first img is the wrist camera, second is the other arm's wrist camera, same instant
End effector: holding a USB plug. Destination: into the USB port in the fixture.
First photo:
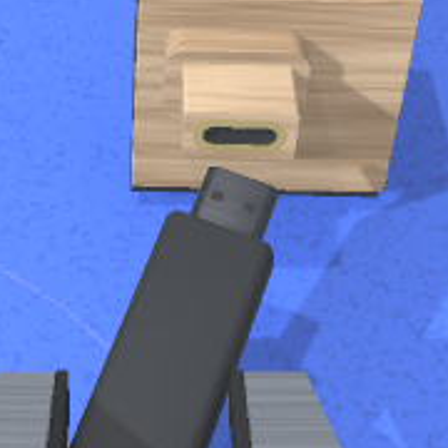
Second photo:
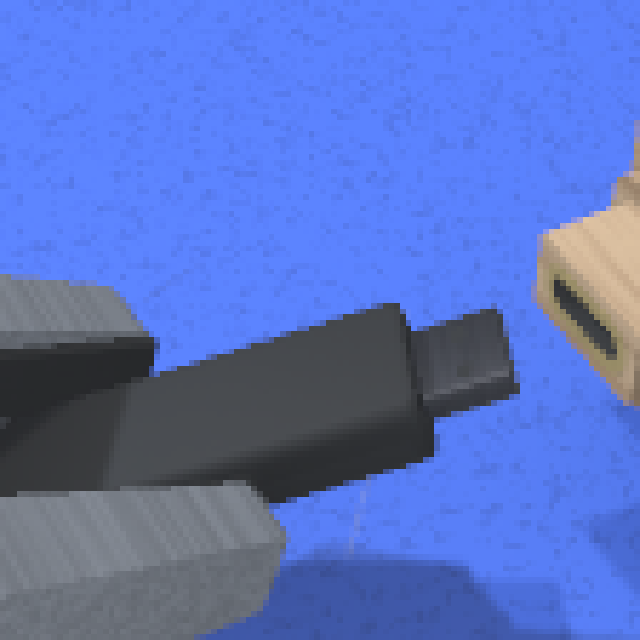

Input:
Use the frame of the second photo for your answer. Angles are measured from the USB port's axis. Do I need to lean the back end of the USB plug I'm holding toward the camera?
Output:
Yes.
